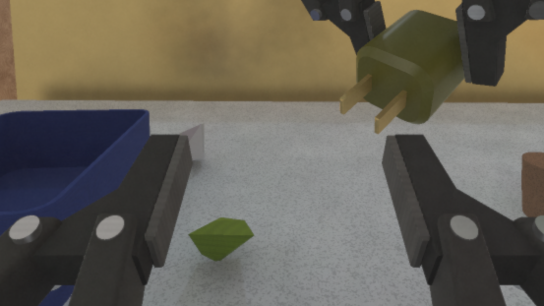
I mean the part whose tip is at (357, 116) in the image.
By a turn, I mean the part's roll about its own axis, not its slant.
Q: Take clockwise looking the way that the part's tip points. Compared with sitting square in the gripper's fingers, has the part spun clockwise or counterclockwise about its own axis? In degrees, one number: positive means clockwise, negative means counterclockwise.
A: -17
